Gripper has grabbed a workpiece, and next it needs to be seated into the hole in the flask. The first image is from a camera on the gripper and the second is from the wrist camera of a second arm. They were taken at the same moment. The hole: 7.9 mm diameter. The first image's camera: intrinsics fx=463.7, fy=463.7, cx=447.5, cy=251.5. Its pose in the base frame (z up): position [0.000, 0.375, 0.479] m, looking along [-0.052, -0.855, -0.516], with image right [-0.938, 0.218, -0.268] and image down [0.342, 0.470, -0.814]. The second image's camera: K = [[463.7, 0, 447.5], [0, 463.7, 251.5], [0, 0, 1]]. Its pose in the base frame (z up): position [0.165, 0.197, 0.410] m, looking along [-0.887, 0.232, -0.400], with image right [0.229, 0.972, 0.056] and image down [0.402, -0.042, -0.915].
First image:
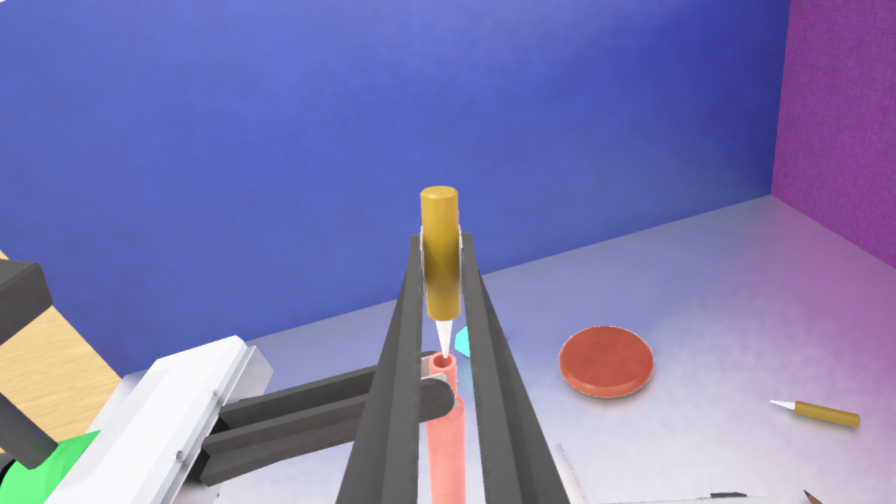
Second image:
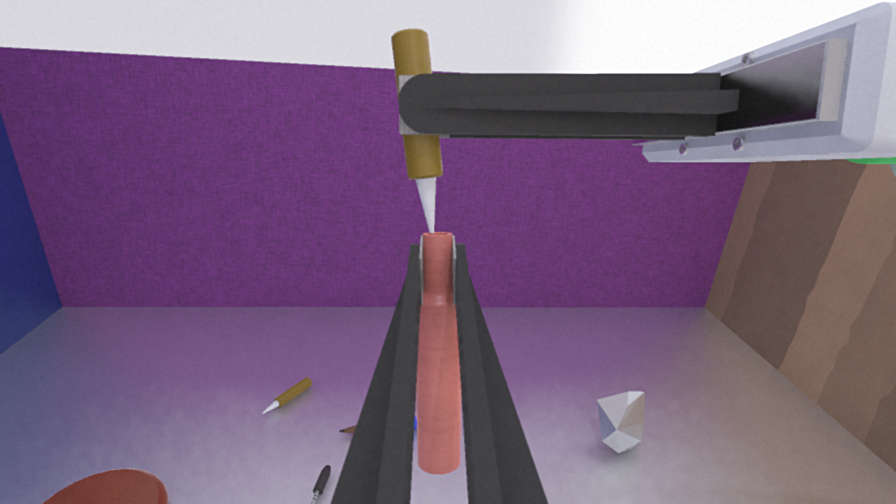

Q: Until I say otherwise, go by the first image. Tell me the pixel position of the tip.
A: (445, 357)

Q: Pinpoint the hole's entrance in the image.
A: (442, 361)

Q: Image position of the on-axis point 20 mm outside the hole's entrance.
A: (440, 321)

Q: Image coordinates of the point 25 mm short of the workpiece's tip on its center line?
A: (443, 303)

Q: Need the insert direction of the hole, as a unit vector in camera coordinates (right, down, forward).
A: [0.03, 0.87, 0.49]

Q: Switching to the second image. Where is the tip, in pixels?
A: (431, 232)

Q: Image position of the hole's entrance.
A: (437, 233)

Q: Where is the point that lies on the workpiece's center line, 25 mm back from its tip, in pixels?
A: (424, 165)

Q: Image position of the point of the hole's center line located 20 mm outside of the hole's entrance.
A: (437, 179)

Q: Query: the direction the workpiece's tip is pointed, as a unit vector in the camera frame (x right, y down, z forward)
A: [0.11, 0.98, 0.17]

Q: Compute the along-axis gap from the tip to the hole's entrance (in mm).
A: 0

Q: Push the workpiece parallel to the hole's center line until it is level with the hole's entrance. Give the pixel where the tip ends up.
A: (431, 233)

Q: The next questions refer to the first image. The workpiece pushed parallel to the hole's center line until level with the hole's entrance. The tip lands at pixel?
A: (445, 357)

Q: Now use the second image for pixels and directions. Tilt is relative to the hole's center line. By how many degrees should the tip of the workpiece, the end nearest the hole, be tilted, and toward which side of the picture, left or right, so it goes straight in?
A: 6° to the left

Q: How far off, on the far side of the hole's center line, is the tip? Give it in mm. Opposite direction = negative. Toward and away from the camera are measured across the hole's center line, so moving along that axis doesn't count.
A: 1
